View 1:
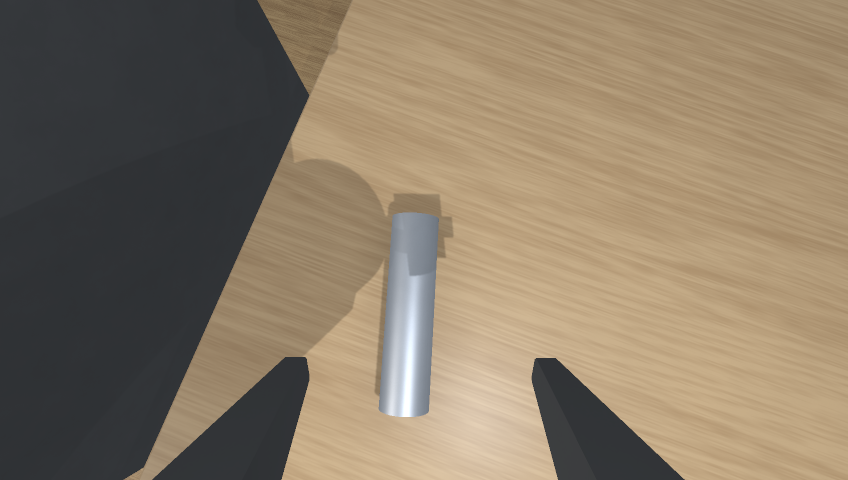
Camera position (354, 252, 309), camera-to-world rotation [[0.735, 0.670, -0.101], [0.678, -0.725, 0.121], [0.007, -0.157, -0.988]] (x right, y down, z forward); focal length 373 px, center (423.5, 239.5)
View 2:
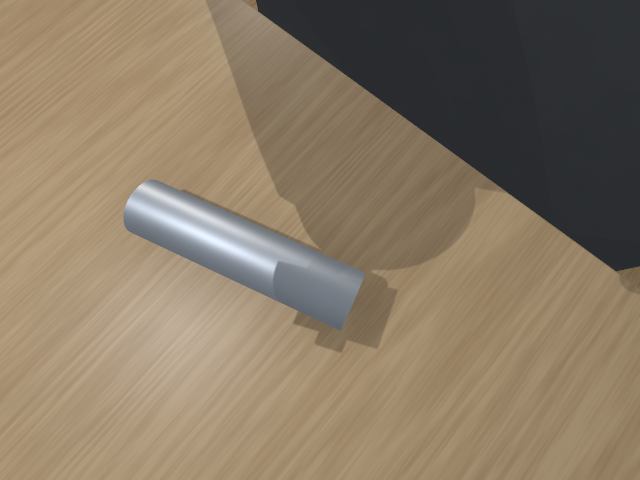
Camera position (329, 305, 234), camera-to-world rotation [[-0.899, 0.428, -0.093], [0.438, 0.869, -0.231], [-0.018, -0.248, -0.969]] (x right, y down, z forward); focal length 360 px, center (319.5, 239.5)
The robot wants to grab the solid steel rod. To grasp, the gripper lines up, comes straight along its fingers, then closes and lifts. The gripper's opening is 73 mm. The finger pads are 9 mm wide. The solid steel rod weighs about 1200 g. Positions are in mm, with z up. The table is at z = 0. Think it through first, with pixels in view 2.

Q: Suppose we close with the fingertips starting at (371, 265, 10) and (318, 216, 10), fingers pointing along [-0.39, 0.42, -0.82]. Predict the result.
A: Open fingertips: (236, 304) and (282, 200)
Their height above the table: 10 mm
Way in: clear.
The fingers overlap it by 36 mm from their tips.
Width at the pads: 37 mm
Once gripped, the pads press on it head-on.
Weight: about 1200 g
Center of mass: (245, 252)
The pads can hold that.
Answer: It's held firmly, and lifts cleanly.
